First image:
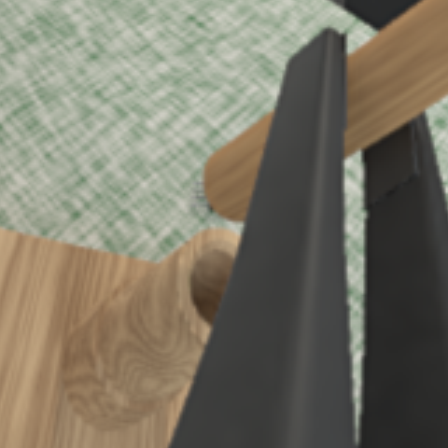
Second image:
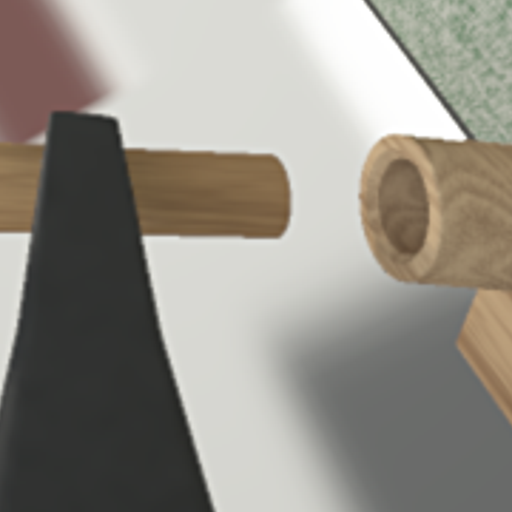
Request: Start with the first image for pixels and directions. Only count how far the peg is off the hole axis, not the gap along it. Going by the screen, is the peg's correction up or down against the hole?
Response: The correction is down on the screen.

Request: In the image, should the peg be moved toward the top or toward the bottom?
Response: Bottom

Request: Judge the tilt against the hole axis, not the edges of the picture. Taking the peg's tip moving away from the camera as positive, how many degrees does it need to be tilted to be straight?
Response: -3°

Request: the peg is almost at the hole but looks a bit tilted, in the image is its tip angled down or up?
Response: its tip is angled up.

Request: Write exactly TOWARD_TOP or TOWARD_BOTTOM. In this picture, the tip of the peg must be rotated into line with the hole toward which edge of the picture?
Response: TOWARD_BOTTOM

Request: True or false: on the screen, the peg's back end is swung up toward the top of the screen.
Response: False

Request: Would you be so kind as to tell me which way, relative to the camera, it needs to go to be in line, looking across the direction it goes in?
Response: Toward the camera

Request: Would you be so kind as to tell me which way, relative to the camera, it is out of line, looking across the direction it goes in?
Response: Away from the camera

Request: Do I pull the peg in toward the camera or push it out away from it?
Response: Pull it in toward the camera, 1.2 mm.
